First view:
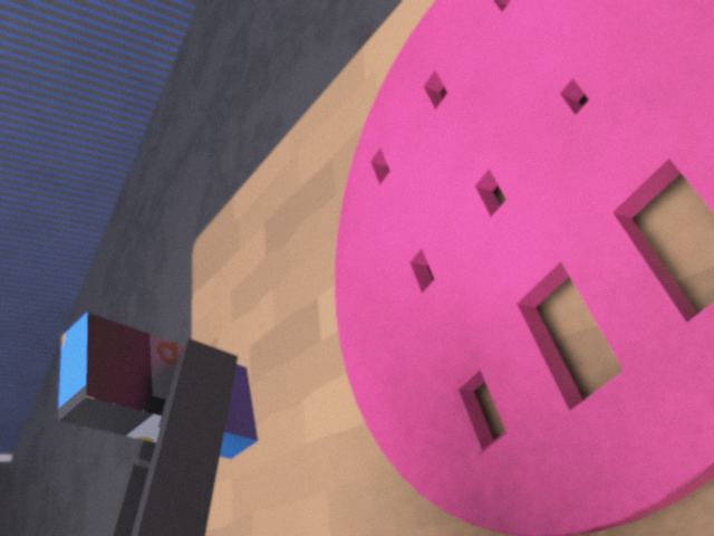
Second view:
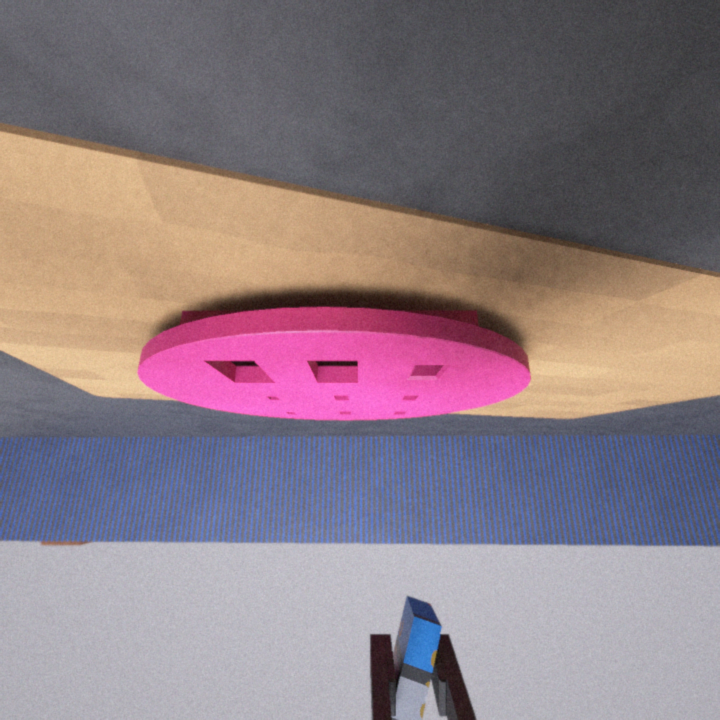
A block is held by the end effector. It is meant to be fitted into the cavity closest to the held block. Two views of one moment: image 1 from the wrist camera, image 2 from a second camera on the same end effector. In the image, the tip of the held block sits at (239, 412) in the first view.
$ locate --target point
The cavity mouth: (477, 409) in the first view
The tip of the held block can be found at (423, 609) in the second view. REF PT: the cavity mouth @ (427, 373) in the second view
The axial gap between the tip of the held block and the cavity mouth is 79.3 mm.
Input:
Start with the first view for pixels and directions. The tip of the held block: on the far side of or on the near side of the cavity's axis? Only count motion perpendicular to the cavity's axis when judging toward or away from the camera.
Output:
Near side

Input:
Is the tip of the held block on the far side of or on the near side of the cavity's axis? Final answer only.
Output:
Near side

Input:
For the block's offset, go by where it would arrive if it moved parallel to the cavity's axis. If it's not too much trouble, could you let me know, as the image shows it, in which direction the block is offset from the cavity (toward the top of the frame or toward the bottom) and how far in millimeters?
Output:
Toward the bottom of the frame, 4.5 mm

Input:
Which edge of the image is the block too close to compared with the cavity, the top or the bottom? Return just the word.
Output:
bottom

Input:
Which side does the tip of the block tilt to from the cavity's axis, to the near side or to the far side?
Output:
Far side

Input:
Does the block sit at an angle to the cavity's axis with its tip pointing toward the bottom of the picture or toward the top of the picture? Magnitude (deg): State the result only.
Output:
Down, 10.0 deg
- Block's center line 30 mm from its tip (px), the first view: (113, 376)
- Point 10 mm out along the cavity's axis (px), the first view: (451, 407)
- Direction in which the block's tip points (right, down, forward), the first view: [0.65, 0.36, 0.67]
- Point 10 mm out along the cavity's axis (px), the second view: (428, 397)
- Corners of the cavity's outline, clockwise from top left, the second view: (417, 366), (446, 366), (435, 379), (410, 379)
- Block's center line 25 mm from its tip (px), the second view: (401, 703)
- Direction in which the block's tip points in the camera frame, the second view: [0.30, -0.92, 0.26]
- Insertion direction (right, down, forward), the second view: [0.00, -0.96, 0.29]
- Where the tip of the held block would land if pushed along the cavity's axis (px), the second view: (412, 366)
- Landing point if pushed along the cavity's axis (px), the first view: (507, 427)

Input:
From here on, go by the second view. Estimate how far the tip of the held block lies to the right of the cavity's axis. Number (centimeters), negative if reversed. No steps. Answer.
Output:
-0.57
